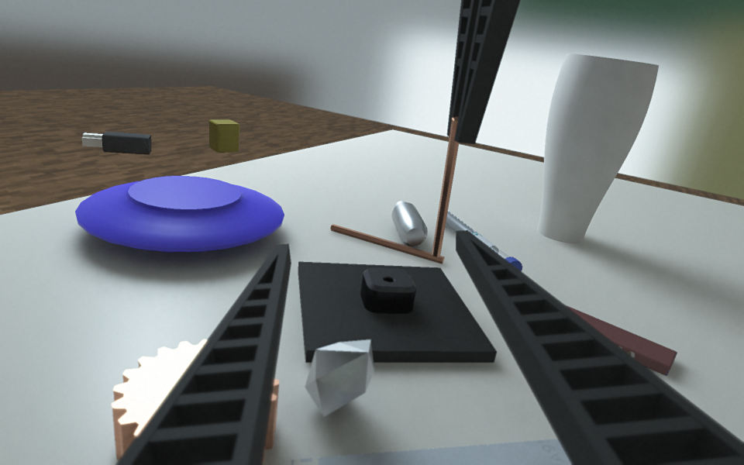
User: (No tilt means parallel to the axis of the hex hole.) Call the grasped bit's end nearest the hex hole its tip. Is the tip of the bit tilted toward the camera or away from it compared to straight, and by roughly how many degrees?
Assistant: Away from the camera, 19°
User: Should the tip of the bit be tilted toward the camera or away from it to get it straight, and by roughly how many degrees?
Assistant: Toward the camera, 19°
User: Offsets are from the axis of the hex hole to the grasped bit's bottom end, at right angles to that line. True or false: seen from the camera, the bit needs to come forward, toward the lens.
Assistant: True
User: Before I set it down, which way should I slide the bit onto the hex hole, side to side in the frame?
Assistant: Left
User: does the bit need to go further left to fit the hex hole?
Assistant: yes
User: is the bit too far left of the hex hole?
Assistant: no
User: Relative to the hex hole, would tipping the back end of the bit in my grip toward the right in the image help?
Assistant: Yes
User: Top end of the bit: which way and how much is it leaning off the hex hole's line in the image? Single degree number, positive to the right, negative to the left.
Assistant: -2°
